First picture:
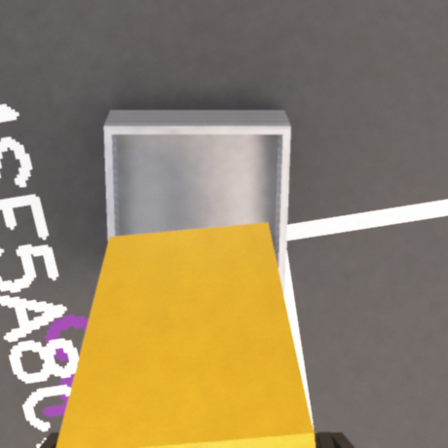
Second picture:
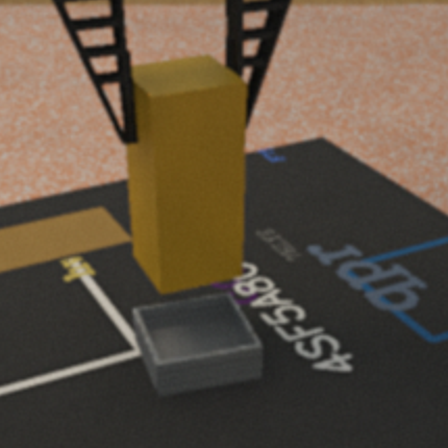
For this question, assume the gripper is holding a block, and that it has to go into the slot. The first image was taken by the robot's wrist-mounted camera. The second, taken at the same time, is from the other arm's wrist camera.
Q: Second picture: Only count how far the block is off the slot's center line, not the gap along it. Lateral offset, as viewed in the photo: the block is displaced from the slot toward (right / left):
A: Left

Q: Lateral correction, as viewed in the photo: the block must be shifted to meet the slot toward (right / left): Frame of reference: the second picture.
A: Right

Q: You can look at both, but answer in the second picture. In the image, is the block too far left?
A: Yes

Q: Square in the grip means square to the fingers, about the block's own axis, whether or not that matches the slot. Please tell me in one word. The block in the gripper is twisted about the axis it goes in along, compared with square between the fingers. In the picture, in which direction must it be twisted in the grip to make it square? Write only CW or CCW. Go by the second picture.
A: CW

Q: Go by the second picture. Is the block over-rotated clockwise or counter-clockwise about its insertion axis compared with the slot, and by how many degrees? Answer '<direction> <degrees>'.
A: counter-clockwise 6

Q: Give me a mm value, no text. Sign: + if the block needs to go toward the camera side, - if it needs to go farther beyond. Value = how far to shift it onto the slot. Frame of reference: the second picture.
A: 8.9

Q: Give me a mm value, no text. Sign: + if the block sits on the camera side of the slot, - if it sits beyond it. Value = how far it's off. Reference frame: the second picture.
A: -8.9
